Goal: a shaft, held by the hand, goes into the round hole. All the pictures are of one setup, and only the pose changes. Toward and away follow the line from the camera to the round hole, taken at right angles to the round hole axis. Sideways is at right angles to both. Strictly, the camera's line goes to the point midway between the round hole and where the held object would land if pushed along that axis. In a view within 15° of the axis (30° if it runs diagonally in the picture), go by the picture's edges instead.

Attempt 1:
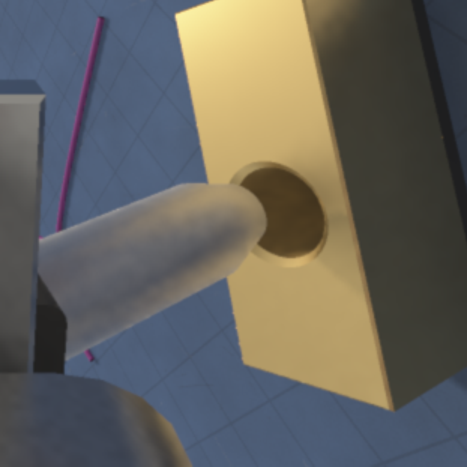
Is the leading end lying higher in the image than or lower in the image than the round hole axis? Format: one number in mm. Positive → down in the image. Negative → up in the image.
-2.7
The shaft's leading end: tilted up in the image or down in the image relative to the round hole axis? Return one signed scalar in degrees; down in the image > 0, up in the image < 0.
-6

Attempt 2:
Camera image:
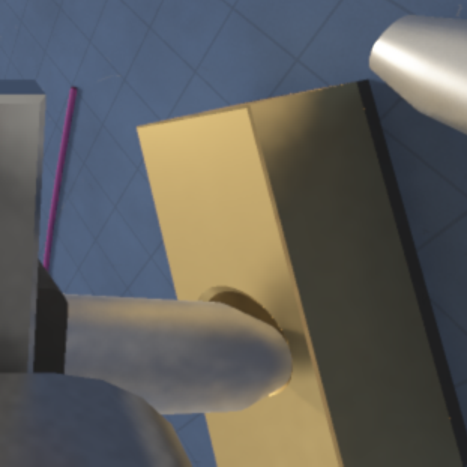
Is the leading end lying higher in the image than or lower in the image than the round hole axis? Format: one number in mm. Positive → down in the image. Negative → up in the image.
5.5
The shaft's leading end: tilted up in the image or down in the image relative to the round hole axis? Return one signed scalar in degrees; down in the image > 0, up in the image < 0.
17

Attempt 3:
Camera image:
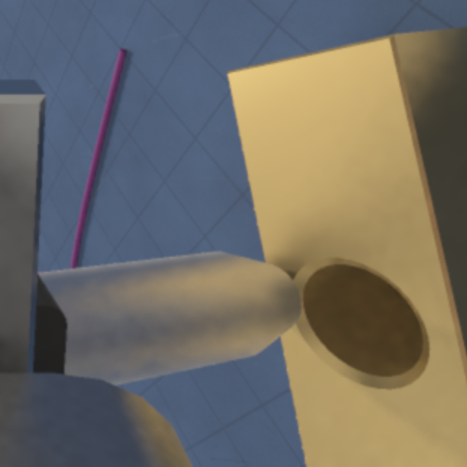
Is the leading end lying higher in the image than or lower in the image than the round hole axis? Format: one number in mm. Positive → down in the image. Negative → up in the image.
-11.5
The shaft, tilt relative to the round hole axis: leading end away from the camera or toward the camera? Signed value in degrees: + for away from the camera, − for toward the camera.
0
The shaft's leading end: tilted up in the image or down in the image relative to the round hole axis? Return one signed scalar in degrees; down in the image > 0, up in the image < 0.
8
